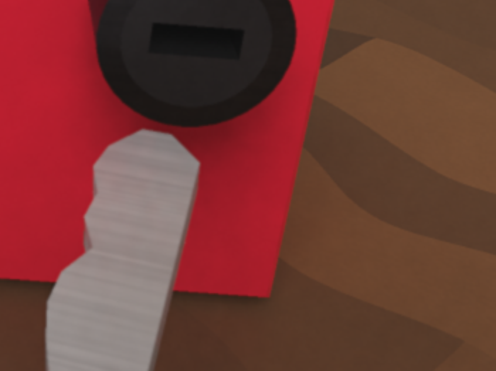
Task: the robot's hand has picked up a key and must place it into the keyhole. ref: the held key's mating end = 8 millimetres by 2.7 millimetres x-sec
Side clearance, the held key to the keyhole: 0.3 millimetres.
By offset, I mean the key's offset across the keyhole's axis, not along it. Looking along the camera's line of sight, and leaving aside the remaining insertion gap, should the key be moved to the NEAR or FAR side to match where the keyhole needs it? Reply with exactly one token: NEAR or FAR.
NEAR
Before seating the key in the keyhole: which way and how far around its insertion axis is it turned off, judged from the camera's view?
counterclockwise 5°
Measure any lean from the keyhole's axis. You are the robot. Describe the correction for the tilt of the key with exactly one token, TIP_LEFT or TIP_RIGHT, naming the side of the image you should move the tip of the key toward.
TIP_LEFT
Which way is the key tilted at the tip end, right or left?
Right
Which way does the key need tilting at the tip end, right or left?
Left
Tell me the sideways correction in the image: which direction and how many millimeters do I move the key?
Right, 6 mm
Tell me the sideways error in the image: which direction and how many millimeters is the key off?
Left, 6 mm
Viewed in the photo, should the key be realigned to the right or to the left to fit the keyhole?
Right
